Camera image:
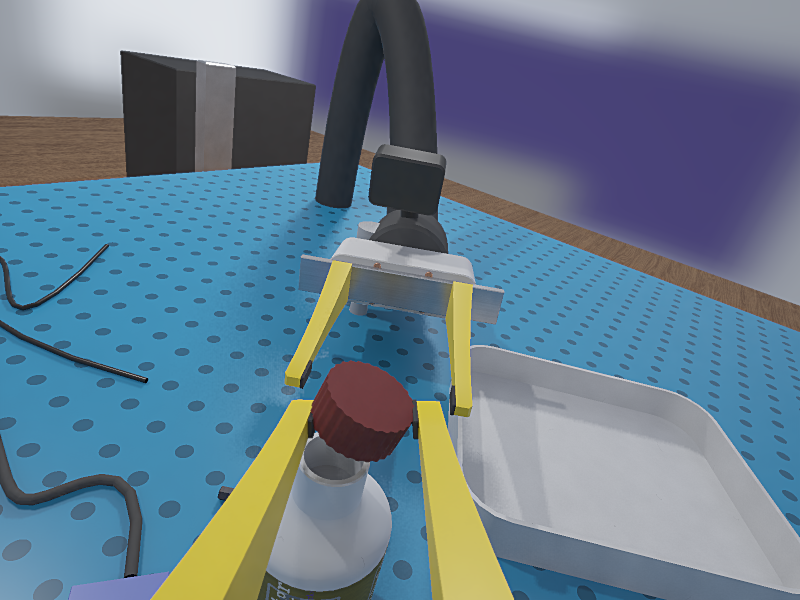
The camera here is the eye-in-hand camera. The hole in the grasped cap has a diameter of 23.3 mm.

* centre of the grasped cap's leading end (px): [354, 423]
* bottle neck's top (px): [334, 455]
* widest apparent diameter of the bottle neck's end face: 71 px
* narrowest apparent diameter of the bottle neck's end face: 54 px
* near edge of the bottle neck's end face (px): [327, 483]
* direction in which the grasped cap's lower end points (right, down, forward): [-0.45, 0.79, 0.41]
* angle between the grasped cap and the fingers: 76°
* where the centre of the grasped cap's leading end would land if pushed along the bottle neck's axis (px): [348, 452]

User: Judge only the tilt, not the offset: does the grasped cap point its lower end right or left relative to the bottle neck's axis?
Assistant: left

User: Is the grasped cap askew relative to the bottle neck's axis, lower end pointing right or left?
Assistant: left

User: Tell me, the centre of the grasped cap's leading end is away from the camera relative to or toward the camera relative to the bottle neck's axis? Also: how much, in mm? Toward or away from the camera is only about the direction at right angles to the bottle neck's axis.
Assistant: away, 2 mm

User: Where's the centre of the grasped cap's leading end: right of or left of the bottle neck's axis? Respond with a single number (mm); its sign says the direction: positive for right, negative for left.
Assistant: 4
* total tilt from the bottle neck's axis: 15°
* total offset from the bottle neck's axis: 5 mm
